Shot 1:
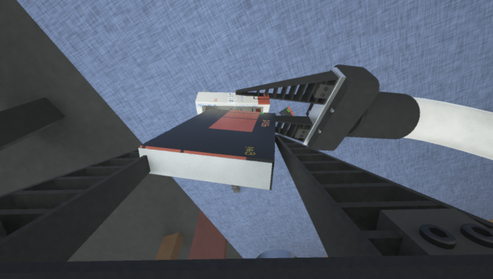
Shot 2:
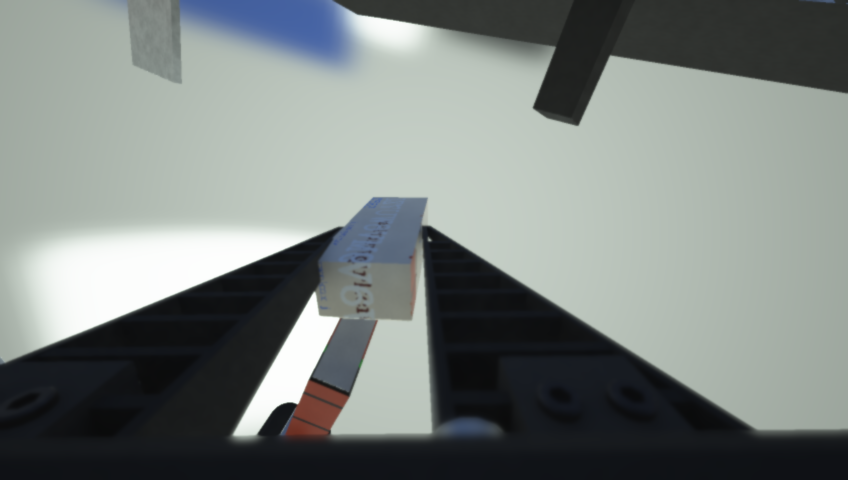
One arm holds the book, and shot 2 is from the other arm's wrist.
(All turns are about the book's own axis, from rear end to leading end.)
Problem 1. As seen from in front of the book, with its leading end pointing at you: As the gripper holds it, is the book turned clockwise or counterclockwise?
counterclockwise
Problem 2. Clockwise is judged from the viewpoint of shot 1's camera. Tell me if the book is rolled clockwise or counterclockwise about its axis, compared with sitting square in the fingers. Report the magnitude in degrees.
clockwise, 4 degrees
